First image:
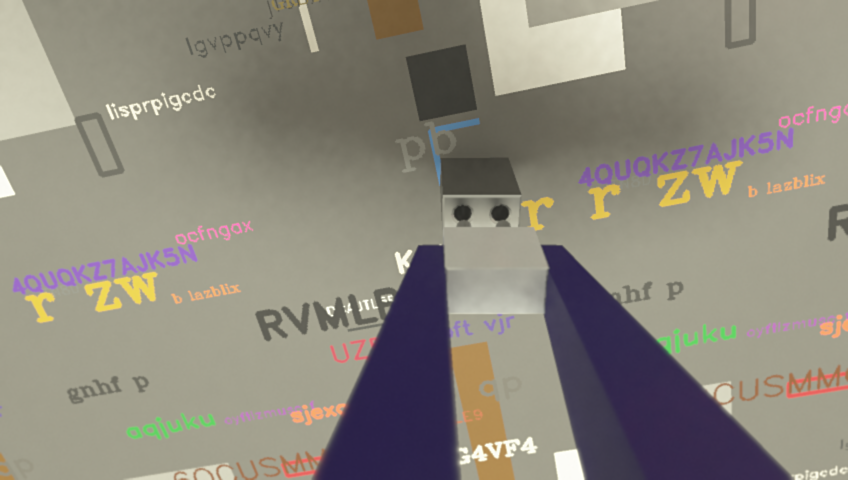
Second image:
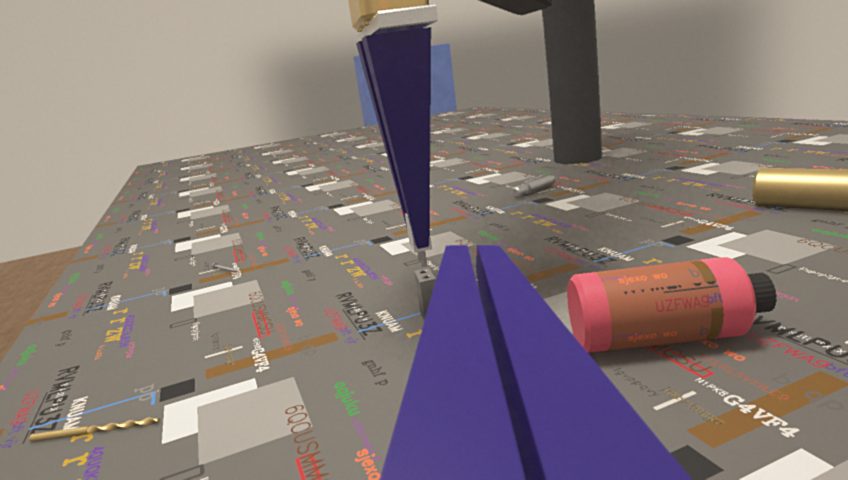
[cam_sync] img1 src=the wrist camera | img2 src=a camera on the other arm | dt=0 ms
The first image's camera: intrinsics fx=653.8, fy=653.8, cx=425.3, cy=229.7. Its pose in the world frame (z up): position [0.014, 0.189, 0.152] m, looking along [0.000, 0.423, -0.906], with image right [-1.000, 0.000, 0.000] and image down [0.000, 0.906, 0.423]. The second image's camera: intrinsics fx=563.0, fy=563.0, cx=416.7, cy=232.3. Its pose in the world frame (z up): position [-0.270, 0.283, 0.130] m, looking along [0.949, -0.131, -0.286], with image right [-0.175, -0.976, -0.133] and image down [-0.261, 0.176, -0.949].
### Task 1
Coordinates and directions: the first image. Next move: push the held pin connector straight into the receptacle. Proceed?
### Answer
Yes. It's lined up and straight, so push it straight in.
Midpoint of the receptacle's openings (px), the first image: (481, 214)
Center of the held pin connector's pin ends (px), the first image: (483, 227)
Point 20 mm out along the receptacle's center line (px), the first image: (490, 258)
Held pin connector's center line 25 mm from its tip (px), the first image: (495, 289)
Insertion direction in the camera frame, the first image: [0.00, -0.42, 0.91]
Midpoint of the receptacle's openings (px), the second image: (424, 274)
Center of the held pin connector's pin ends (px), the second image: (422, 263)
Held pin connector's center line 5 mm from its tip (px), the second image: (421, 254)
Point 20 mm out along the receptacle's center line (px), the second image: (419, 237)
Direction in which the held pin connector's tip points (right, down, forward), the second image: [0.13, 0.95, 0.29]
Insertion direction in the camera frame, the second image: [0.13, 0.95, 0.29]
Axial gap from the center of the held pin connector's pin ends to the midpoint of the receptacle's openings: 6 mm
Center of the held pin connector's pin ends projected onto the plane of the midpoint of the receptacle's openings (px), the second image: (424, 274)
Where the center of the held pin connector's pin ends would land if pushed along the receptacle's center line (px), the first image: (481, 215)
